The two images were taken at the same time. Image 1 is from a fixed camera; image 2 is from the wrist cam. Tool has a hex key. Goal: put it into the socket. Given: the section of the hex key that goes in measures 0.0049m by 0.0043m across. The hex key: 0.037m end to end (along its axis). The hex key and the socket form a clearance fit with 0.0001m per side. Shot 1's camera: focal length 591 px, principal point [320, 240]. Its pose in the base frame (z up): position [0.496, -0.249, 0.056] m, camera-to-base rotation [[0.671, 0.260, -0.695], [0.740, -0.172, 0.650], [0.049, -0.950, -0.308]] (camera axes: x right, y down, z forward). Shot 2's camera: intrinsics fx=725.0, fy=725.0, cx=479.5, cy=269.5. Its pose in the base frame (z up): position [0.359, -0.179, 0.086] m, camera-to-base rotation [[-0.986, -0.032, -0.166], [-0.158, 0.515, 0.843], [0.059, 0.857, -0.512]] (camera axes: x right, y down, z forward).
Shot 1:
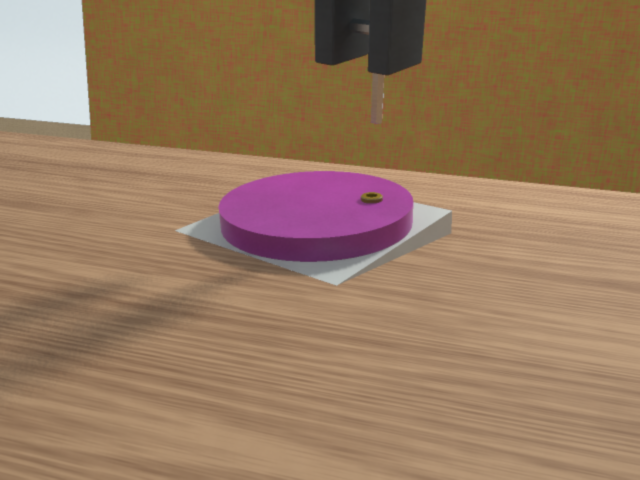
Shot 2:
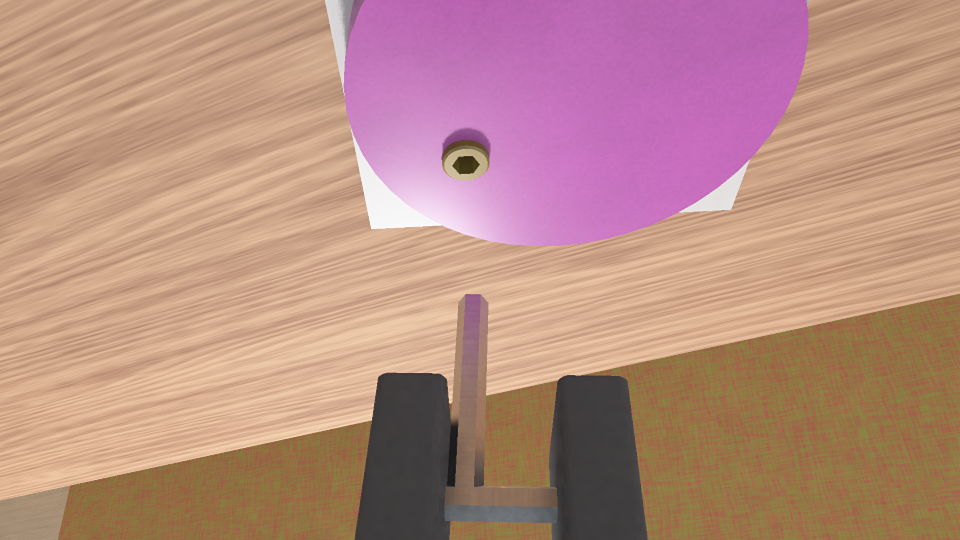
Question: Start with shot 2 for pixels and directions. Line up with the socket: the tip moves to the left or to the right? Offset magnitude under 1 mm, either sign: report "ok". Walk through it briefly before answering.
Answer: Tip at [473, 301], socket at [466, 165]
Gap along the axis ≈ 29.1 mm
Pushed straight in, it lands at [465, 175]
Its miss has a component of 1.1 px to the left
Scale that way ≈ 5.36 px/mm
Offset = 1.1 / 5.36 = 0.2 mm
=> ok
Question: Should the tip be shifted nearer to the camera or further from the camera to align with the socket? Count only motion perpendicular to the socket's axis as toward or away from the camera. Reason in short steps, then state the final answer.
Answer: Shot 2: tip at [473, 301], socket at [466, 165]
Shot 1: tip at [376, 122], socket at [371, 195]
Let g be the gap along the axis, d the offset away from shot 2's camera, and s the offset to the right in shot 2
s ≈ -0.2 mm
In shot 2 it looks 22.0 mm out along the axis: 0.69 g + 0.72 d = 22.0
In shot 1 it looks 28.2 mm out along the axis: 0.94 g + 0.28 d + 0.18 s = 28.2
Solving: g = 29.3 mm, d = 2.5 mm
=> Nearer
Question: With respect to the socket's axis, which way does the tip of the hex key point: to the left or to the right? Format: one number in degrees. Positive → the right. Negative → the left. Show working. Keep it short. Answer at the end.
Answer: Tip at [473, 301]
30 mm back along its center line: [465, 472]
If it were straight, that would be at [484, 478]
The difference has a component of 18.2 px to the left
At about 7.32 px/mm, that's 18.2 / 7.32 = 2.5 mm
Its rear end leans asin(2.5 / 30) = 5° that way, so its tip points to the right
=> 5
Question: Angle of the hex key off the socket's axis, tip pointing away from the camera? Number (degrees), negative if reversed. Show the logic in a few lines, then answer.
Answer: If it were straight, the hex key would be seen about 54° from end-on
It's seen about 51° from end-on
Its rear end leans 54 - 51 = 3° nearer to the camera, so its tip points further from the camera
=> 3
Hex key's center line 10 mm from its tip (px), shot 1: [377, 96]
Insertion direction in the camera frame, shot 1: [0.03, 0.92, 0.40]
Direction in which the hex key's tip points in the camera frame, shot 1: [0.01, 0.87, 0.50]
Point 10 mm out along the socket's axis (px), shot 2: [468, 204]
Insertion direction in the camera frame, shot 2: [-0.06, -0.78, 0.62]
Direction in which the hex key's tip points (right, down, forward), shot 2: [0.03, -0.74, 0.67]
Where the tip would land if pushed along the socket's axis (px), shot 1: [375, 193]
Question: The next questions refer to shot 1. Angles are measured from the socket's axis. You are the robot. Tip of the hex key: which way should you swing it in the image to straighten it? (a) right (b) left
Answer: a
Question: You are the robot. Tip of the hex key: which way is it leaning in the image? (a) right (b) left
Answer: b
